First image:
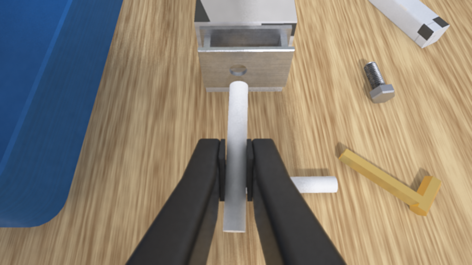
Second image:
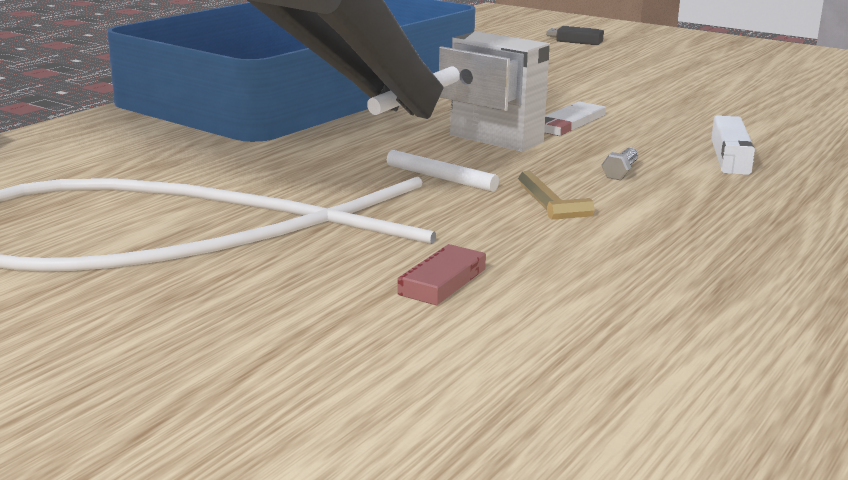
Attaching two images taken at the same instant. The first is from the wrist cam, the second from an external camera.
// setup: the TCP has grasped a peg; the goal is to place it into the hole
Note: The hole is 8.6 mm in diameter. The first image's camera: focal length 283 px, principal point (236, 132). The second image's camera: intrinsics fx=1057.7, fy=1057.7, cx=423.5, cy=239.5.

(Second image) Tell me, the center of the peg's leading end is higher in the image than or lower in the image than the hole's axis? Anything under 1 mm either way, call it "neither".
Higher
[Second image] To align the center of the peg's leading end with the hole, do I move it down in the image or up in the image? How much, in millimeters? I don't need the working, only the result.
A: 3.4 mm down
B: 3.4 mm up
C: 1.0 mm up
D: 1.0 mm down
A
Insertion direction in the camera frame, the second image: [0.60, -0.30, 0.74]
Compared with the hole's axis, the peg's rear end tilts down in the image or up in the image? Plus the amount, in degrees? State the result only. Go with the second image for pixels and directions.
Down, 3°
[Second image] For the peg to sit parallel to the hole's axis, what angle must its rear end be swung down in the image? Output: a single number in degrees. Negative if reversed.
-3
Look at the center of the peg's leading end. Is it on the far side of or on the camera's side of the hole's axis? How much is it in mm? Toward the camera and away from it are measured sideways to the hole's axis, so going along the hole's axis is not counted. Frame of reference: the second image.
Camera's side, 1.7 mm
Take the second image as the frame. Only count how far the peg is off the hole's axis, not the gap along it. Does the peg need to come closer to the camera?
No.
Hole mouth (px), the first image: (238, 70)
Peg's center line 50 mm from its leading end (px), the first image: (235, 196)
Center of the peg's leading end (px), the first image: (238, 86)
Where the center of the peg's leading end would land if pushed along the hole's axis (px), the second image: (466, 69)
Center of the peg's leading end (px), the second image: (453, 74)
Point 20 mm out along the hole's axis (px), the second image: (444, 84)
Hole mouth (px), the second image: (466, 76)
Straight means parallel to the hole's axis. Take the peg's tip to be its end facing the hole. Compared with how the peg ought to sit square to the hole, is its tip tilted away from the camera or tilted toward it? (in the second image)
Toward it
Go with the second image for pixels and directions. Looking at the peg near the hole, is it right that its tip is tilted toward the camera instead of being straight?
Yes
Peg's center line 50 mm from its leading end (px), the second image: (390, 99)
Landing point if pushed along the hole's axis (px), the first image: (238, 65)
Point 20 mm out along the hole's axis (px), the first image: (238, 104)
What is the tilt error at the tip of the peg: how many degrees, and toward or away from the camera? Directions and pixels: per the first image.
4° toward the camera
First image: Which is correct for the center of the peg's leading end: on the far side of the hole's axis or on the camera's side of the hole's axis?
Camera's side
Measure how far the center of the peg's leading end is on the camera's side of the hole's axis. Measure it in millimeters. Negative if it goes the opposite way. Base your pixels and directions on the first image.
3.8
